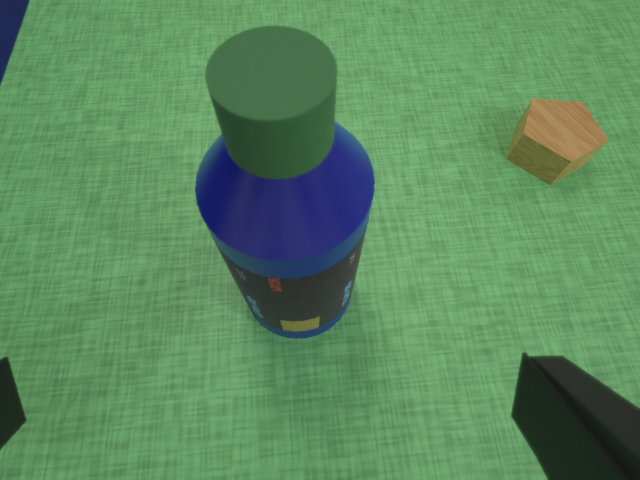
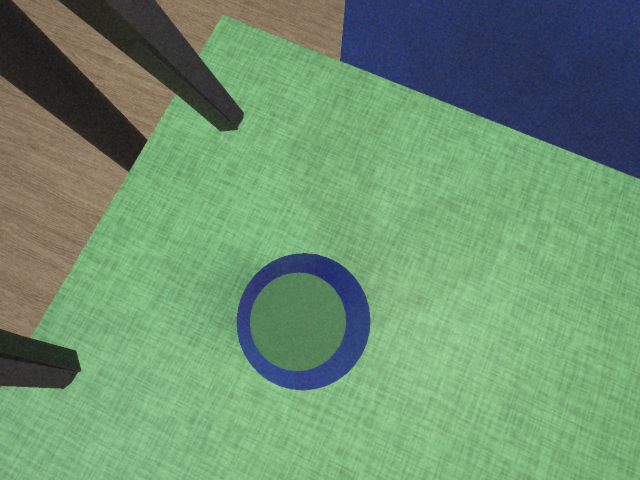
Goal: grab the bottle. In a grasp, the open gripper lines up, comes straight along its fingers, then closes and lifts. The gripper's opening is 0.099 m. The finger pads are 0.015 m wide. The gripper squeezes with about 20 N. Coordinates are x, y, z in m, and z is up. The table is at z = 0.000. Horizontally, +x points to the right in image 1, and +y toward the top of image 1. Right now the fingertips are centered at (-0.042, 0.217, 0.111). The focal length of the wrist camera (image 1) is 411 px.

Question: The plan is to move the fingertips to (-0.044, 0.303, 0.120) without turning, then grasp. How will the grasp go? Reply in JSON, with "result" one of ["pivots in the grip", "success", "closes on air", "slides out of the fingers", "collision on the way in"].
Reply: {"result": "success"}

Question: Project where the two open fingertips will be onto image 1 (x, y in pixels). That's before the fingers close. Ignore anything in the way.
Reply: (91, 47) and (457, 46)

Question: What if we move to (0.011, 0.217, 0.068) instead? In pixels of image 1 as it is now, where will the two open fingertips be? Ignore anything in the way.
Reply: (295, 406) and (631, 403)

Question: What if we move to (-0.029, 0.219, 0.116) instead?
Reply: (75, 375) and (595, 371)

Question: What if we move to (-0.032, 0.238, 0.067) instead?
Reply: (164, 334) and (474, 331)
